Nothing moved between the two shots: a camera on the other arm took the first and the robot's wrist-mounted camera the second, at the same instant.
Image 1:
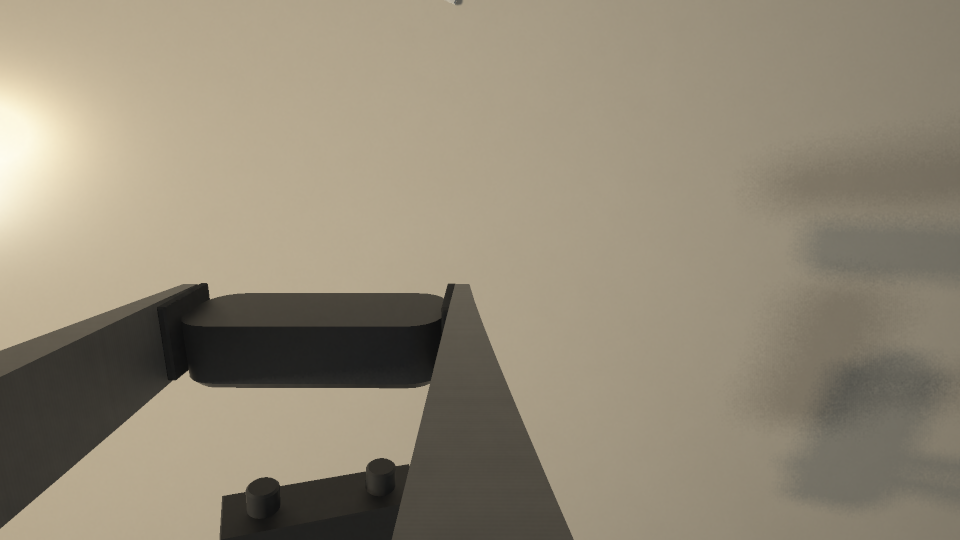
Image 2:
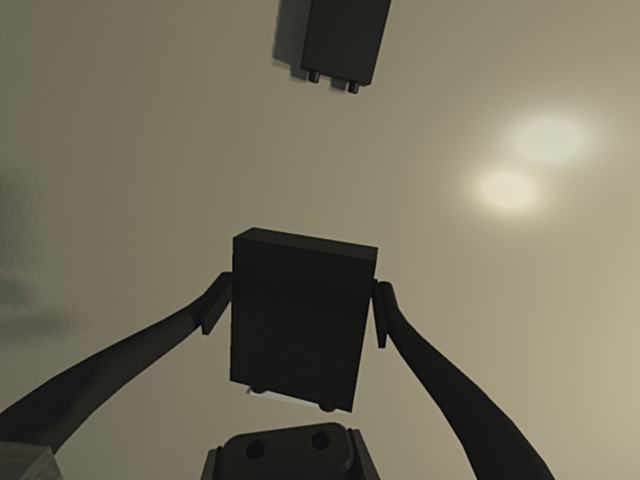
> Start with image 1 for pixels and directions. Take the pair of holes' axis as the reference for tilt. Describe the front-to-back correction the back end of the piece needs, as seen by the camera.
Leaning toward the camera
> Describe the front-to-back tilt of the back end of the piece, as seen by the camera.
Leaning away from the camera
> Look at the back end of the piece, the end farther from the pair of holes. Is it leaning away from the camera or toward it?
Away
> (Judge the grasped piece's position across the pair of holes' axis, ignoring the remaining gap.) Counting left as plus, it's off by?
3 mm
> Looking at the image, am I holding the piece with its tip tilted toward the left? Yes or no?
No
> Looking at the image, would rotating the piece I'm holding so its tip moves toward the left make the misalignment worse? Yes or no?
No
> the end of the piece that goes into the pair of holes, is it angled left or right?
right
